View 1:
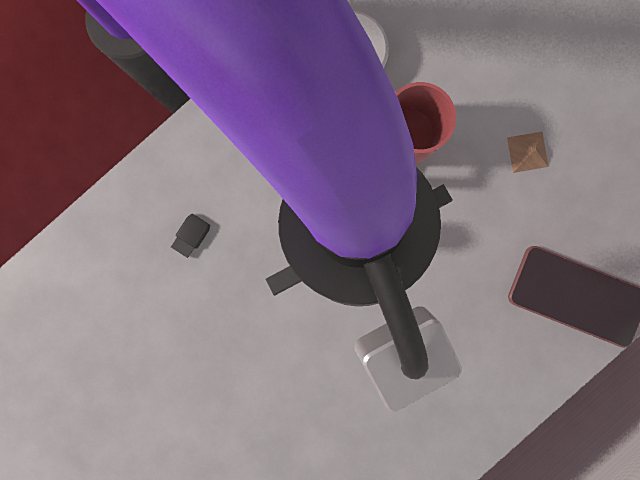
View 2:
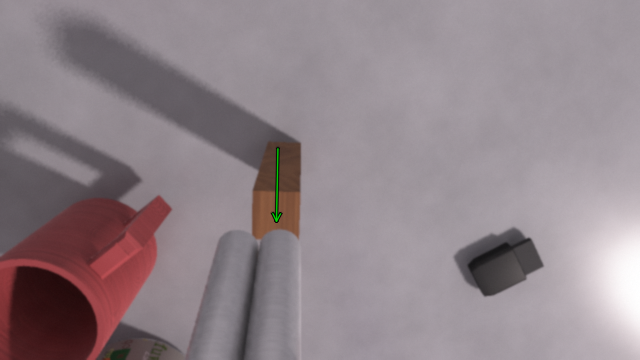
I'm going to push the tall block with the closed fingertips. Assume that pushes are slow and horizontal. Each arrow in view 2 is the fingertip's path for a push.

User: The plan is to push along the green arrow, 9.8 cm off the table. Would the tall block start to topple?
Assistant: Yes.
